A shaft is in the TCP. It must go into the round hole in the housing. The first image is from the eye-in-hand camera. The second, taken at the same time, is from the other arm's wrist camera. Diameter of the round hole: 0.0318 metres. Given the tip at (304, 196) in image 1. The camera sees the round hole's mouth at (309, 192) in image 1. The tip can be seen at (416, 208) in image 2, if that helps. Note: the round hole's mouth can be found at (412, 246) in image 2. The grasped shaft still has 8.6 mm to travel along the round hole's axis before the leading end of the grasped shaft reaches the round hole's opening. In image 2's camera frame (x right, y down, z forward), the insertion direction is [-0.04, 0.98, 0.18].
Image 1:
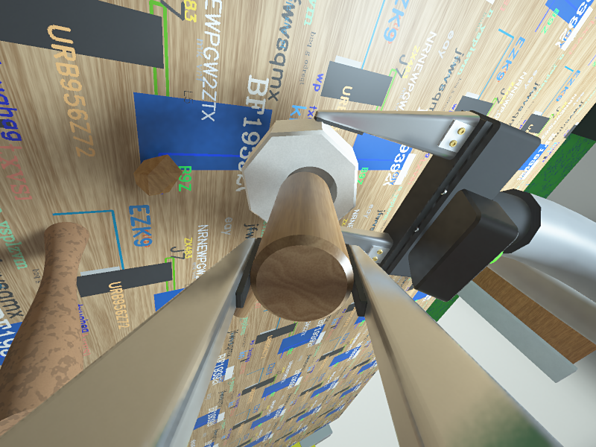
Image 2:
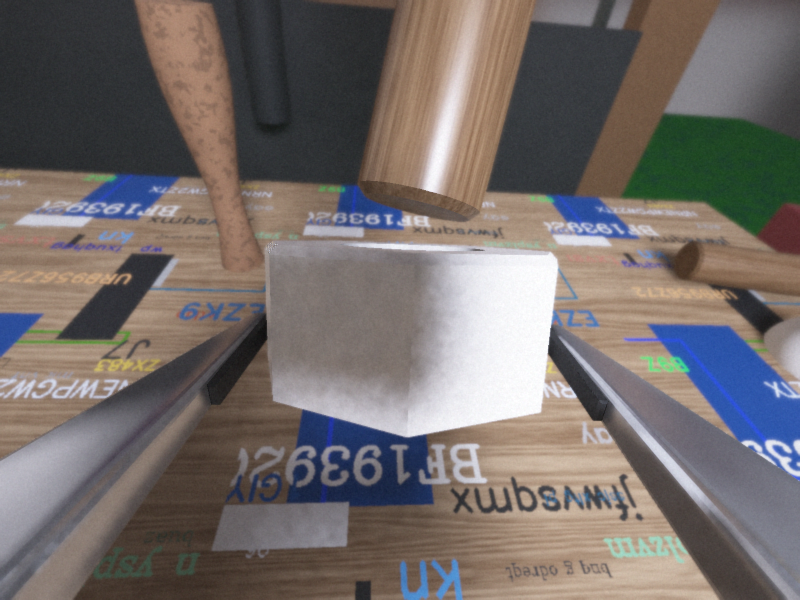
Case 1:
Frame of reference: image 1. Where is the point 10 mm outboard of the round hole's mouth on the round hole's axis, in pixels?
(309, 200)
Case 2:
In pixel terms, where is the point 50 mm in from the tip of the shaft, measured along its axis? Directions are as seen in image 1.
(303, 235)
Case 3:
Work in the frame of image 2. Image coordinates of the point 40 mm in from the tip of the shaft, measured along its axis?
(461, 22)
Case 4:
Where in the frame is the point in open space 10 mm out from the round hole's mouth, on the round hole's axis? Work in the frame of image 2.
(414, 200)
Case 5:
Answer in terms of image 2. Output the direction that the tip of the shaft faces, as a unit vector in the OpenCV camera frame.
[-0.23, 0.96, 0.13]
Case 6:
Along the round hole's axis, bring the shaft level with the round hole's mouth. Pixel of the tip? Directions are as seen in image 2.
(414, 246)
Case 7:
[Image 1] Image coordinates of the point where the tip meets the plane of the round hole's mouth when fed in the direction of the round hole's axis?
(304, 189)
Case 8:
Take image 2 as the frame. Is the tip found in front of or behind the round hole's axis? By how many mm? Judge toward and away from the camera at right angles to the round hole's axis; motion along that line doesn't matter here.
Behind, 3.4 mm
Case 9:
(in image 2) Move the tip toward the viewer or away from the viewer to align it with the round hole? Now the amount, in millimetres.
Toward, 3.4 mm
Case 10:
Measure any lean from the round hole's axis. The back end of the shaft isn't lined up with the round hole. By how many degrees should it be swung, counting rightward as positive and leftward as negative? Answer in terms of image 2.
-11°
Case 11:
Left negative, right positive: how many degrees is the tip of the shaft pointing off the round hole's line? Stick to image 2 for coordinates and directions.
-11°
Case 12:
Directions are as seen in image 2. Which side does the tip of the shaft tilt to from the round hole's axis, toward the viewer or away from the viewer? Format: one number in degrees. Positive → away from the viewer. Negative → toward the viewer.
-3
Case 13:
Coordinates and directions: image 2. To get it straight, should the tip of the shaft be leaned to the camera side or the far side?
Lean it 3° to the far side.
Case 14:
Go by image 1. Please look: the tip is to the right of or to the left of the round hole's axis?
Left
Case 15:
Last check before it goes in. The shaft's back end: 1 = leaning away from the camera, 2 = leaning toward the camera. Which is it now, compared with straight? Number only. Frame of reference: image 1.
2
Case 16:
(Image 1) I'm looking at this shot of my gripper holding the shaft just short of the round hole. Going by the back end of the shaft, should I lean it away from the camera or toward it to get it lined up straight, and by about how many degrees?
Away from the camera, 11°
